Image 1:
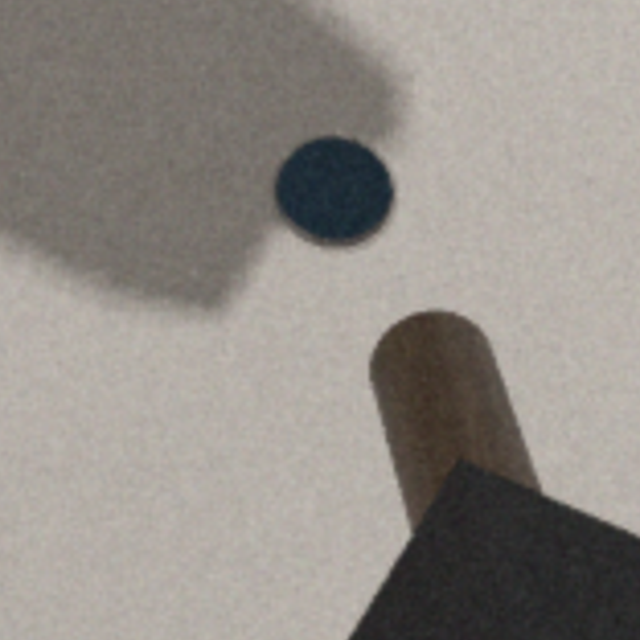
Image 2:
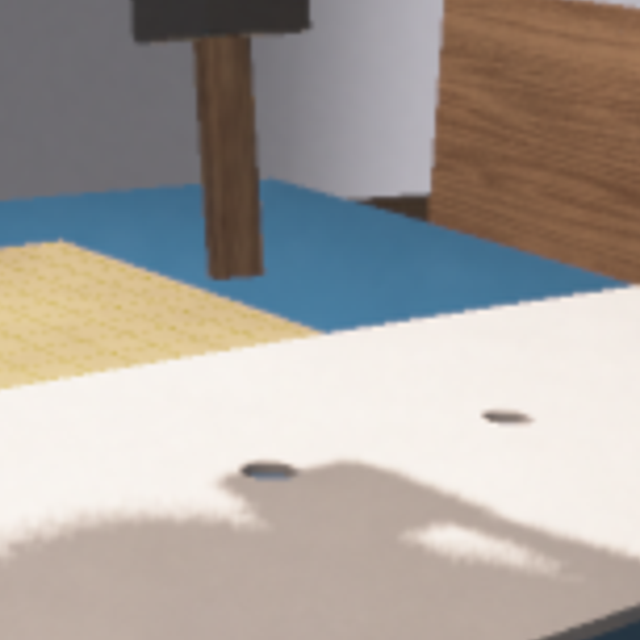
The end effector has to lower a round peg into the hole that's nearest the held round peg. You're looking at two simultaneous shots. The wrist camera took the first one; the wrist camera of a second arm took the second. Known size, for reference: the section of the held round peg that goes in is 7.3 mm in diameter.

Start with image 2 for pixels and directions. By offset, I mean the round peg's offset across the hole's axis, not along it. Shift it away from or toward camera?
Toward
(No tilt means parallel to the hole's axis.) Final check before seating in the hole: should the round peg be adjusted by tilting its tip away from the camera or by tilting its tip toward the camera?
It should be adjusted by tilting its tip 7° away from the camera.
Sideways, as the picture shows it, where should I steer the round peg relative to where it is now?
Further right
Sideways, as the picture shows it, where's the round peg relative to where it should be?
Too far left
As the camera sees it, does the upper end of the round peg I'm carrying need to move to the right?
Yes
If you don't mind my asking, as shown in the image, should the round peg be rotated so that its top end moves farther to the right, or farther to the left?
Its top end should move 6° farther to the right.
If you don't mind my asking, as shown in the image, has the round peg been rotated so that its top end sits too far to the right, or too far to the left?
Its top end sits 6° too far to the left.
